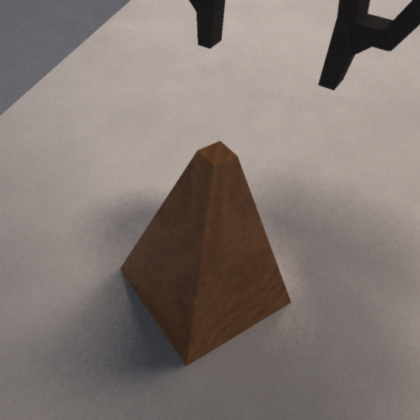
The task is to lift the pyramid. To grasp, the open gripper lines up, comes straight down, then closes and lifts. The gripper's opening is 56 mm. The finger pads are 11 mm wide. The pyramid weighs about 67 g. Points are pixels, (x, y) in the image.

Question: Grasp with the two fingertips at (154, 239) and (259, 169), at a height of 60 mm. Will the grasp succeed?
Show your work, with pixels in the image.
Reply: Way in: clear.
The fingers overlap it by 22 mm from their tips.
Width at the pads: 24 mm
Once gripped, the pads press on it about 20° from head-on.
Weight: about 67 g
Center of mass: (206, 253), 2 mm horizontally from the middle of where it's gripped
The pads can hold that.
Answer: Yes
